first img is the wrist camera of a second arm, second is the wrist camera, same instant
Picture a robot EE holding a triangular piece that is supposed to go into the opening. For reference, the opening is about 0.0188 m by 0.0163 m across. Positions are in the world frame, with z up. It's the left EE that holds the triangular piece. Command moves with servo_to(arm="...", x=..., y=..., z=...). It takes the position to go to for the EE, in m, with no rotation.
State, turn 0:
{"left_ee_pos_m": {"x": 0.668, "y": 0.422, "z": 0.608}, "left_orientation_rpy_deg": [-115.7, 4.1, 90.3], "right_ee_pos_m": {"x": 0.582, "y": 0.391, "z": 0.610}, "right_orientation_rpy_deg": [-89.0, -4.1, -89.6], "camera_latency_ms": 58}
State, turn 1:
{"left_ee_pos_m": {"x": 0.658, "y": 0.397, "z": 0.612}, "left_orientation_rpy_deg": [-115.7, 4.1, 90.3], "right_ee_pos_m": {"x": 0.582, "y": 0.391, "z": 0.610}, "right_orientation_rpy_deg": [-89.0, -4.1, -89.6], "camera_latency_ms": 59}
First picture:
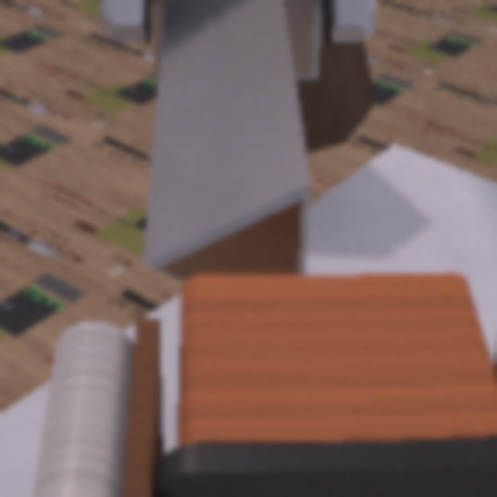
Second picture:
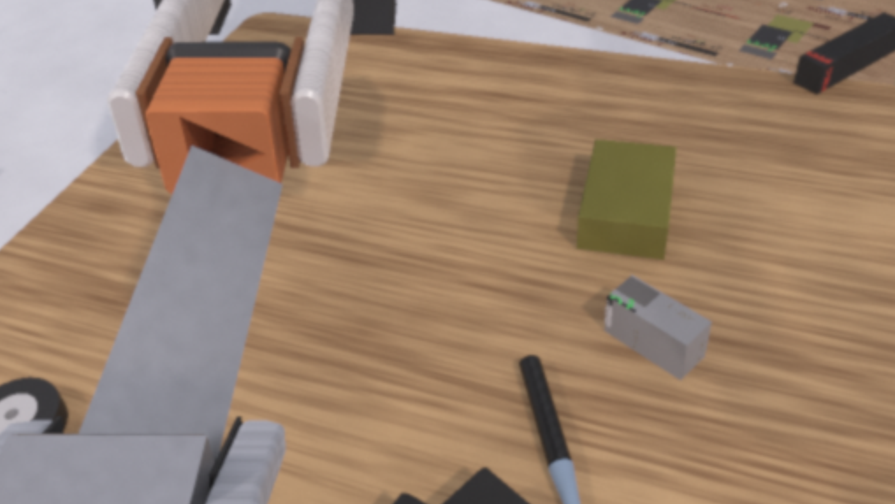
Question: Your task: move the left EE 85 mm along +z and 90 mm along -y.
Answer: servo_to(arm="left", x=0.658, y=0.307, z=0.697)
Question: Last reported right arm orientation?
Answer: [-89.0, -4.1, -89.6]
